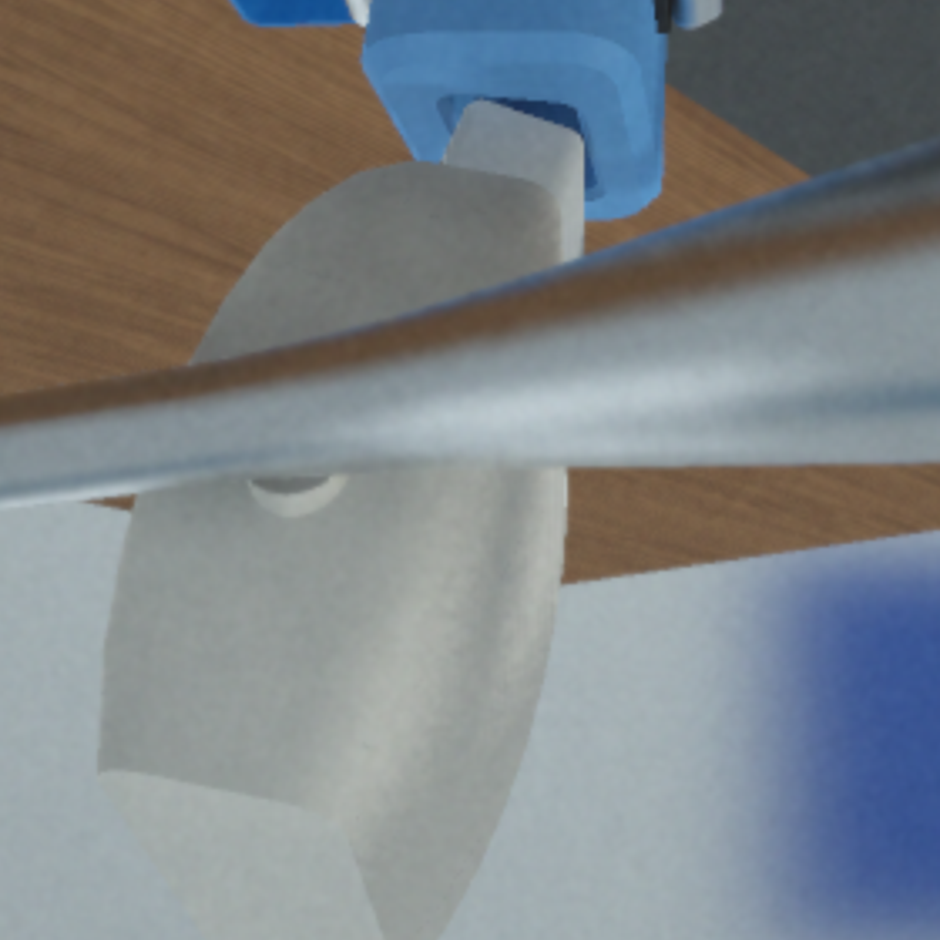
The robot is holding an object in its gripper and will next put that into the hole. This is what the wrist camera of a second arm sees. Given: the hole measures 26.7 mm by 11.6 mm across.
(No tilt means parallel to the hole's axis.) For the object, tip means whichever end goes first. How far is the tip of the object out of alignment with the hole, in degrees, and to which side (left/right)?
12 degrees, right
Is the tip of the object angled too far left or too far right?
Too far right
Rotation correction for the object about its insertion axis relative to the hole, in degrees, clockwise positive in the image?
-4
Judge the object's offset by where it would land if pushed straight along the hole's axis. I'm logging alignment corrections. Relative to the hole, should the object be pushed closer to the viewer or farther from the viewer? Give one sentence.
It should be pushed farther from the viewer.
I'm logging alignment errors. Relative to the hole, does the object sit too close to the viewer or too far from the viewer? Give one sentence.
It sits too close to the viewer.
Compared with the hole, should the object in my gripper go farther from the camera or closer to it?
It should go farther from the camera.
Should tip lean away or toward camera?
toward
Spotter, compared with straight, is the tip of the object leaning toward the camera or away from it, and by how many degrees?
Away from the camera, 17°
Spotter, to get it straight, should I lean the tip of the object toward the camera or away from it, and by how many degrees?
Toward the camera, 17°
